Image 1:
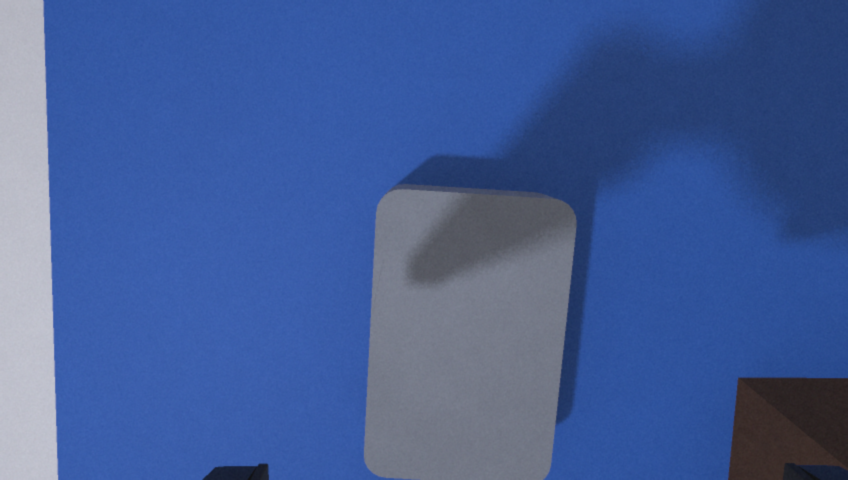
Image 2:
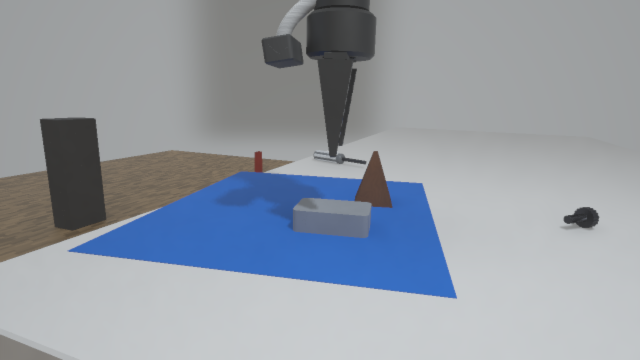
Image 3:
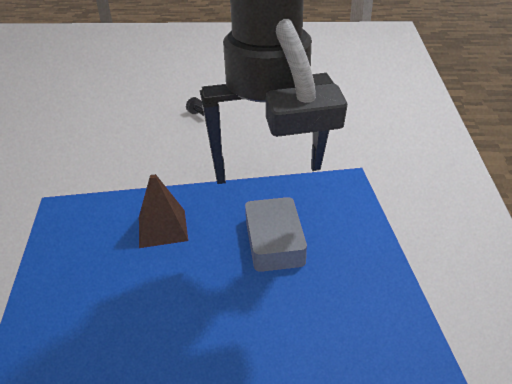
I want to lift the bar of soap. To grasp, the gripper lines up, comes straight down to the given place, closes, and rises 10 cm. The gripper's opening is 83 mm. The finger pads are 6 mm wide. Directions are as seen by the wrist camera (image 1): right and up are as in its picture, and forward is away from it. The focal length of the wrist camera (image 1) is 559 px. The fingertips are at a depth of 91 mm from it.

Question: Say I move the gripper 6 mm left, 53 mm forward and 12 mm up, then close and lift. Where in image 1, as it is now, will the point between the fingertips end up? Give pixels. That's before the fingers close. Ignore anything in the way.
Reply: (463, 344)

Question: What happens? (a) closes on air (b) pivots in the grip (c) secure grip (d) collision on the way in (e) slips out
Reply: a

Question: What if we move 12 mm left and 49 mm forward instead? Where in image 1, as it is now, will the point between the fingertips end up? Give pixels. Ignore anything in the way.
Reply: (442, 394)

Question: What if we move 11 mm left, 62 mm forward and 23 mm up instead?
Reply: (445, 298)

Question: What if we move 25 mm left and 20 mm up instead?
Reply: (368, 355)
